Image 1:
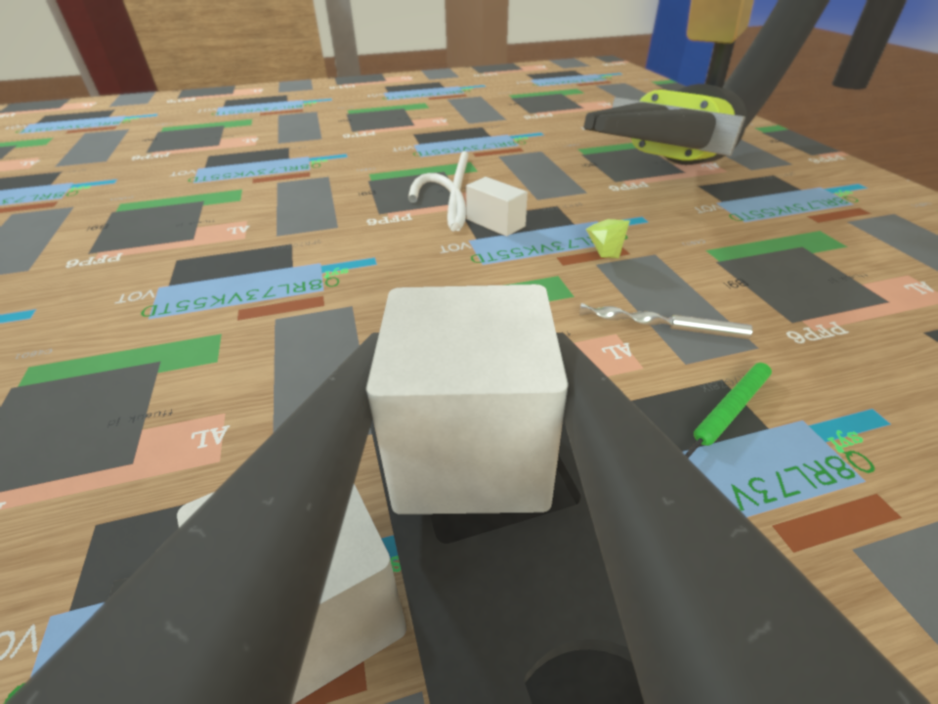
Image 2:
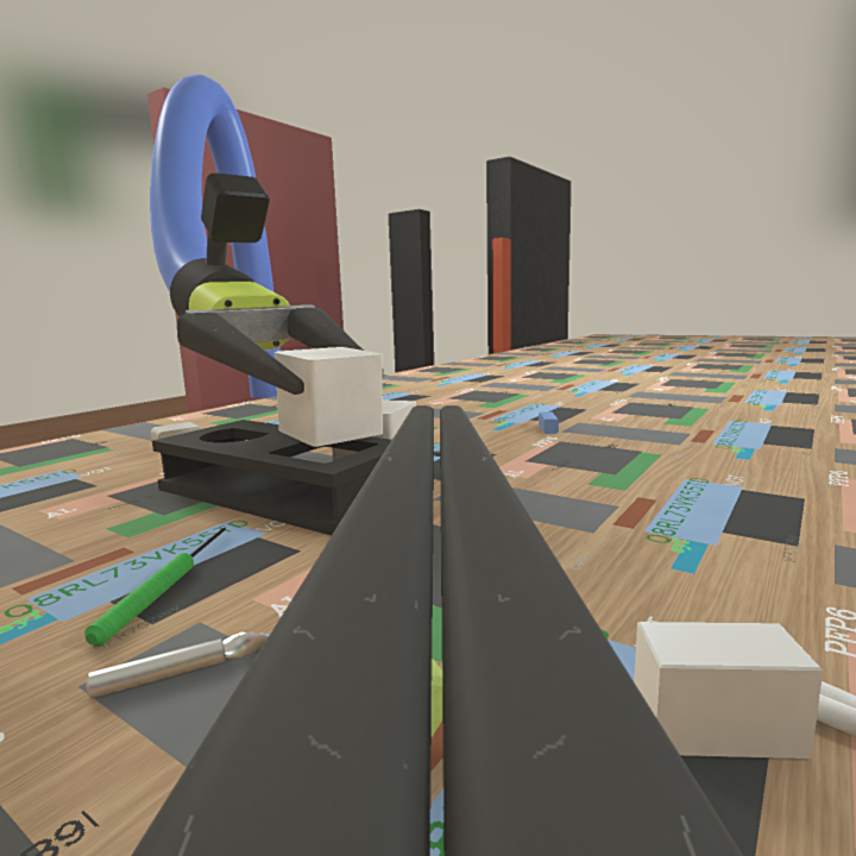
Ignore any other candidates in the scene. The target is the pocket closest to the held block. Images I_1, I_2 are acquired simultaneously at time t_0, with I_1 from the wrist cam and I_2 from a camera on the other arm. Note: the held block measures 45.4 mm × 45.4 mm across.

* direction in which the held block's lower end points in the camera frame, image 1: [0.03, 0.78, 0.63]
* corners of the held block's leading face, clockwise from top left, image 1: (406, 400), (535, 397), (552, 511), (390, 514)
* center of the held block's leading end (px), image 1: (471, 449)
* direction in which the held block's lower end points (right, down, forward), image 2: [-0.01, 0.97, 0.24]
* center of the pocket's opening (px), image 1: (488, 462)
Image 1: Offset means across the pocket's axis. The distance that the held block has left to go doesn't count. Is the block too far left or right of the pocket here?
left
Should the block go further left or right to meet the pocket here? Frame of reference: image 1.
right
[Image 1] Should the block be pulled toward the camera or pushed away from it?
pushed
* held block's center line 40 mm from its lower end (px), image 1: (467, 351)
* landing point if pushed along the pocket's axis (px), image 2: (331, 446)
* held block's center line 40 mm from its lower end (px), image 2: (328, 363)
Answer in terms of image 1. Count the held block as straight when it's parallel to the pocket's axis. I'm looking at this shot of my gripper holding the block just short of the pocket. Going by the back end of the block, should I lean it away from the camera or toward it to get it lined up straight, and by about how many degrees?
Toward the camera, 2°
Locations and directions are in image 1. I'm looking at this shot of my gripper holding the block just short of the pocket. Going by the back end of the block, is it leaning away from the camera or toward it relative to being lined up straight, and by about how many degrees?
Away from the camera, 2°
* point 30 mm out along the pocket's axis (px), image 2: (320, 397)
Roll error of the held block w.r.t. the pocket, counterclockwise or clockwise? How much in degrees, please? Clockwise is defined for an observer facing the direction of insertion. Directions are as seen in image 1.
clockwise, 17°
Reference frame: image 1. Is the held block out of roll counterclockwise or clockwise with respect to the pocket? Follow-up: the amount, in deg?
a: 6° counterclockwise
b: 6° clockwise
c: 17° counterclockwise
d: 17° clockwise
d
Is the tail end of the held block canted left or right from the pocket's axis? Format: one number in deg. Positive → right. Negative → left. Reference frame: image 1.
-1
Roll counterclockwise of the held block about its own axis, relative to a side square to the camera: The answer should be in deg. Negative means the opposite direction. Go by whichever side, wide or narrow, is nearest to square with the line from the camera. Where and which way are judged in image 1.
-1
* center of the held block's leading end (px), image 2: (330, 431)
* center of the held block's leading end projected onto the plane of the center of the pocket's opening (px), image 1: (471, 465)
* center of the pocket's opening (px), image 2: (324, 448)
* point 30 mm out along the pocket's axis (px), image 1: (490, 399)
